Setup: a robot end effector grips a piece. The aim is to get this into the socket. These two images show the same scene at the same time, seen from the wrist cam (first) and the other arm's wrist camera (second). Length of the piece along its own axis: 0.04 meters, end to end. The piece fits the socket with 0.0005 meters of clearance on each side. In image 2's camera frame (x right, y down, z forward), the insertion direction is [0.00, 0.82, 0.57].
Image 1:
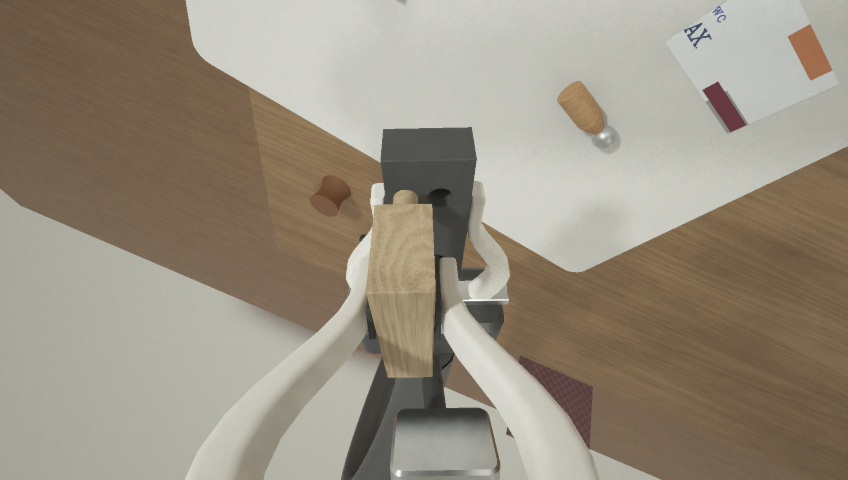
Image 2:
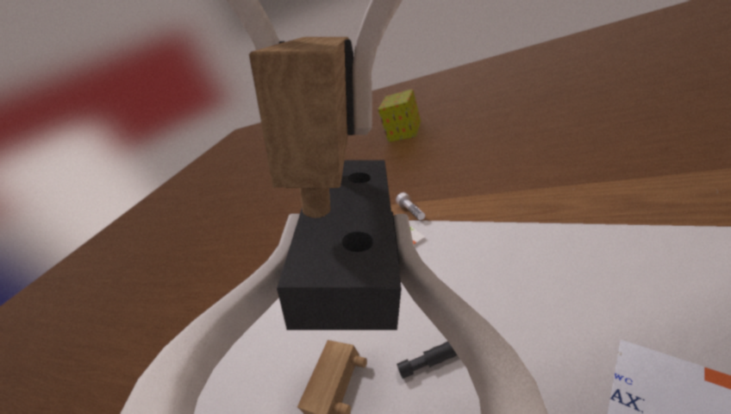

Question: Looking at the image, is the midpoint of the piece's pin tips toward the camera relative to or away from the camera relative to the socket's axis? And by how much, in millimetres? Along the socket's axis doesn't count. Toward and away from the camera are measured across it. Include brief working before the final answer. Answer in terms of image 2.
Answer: Image 2: leading end at (324, 181), socket at (358, 204)
Image 1: leading end at (408, 236), socket at (439, 233)
Let g be the gap along the axis, d the offset away from image 2's camera, and s the offset to the right in image 2
s ≈ -10.8 mm
In image 2 it looks 7.8 mm out along the axis: 0.84 g + 0.54 d + 0.04 s = 7.8
In image 1 it looks 0.5 mm out along the axis: 0.78 g - 0.63 d - 0.02 s = 0.5
Solving: g = 5.6 mm, d = 6.5 mm
So: Away, 6.5 mm
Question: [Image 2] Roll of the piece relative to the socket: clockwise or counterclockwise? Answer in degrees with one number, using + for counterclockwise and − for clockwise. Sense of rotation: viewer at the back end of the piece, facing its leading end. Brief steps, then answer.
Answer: Across its leading end, its midline runs from (313, 181) to (335, 181)
Matched to the socket, that would run from (313, 181) to (335, 181)
So it's rolled about 0°
So: 0
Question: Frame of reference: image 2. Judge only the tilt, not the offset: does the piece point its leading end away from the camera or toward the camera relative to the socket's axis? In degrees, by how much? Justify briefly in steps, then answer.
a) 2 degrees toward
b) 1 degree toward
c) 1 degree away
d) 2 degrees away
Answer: If it were straight, the piece would be seen about 62° from end-on
It's seen about 64° from end-on
Its back end leans 64 - 62 = 2° away from the camera, so its leading end points toward the camera
So: a
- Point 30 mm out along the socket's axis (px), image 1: (442, 305)
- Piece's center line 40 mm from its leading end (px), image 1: (406, 344)
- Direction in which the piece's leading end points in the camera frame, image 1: [-0.01, -0.78, 0.62]
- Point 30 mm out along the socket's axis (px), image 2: (357, 110)
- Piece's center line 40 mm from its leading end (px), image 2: (313, 42)
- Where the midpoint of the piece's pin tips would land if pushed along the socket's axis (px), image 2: (325, 195)
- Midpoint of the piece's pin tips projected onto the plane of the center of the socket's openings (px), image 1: (408, 224)
